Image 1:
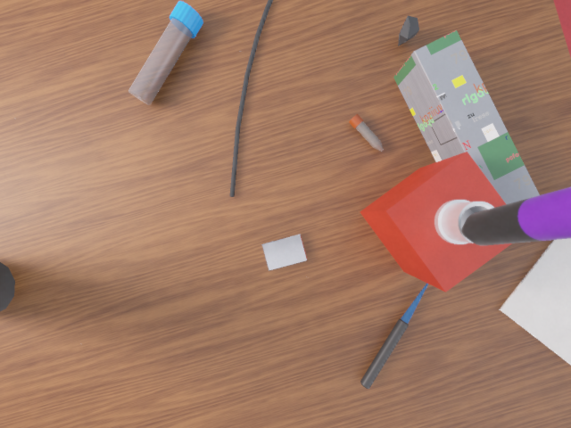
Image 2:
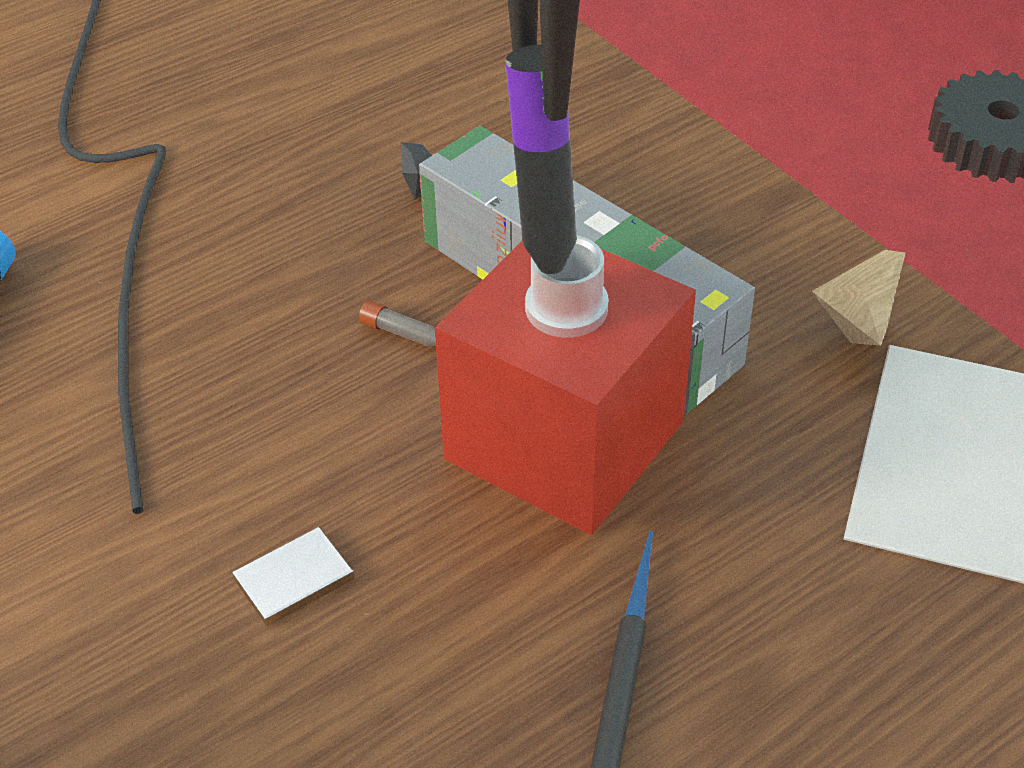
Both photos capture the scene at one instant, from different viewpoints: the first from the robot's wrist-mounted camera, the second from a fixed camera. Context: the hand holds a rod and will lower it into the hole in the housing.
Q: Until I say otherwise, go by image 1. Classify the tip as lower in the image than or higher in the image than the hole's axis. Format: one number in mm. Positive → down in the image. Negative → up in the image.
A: 5
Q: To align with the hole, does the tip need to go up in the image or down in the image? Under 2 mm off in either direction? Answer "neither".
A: up
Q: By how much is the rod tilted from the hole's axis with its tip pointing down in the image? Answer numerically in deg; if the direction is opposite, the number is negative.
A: 9
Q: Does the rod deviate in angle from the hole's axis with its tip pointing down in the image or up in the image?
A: down
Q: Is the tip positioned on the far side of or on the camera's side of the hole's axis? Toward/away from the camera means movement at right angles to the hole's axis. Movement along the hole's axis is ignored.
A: camera's side
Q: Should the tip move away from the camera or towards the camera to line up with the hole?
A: away
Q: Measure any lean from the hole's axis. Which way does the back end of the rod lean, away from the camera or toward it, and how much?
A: Toward the camera, 2 degrees.
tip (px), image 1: (469, 230)
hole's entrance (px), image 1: (479, 222)
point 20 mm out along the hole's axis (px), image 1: (504, 223)
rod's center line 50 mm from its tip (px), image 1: (543, 217)
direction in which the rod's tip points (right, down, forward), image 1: [0.02, 0.16, 0.99]
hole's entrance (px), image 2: (567, 258)
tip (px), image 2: (551, 266)
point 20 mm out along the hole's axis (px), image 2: (568, 213)
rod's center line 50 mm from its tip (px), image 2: (541, 134)
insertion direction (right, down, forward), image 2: [0.01, 0.68, 0.73]
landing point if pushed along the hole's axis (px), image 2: (551, 272)
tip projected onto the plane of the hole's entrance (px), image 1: (466, 230)
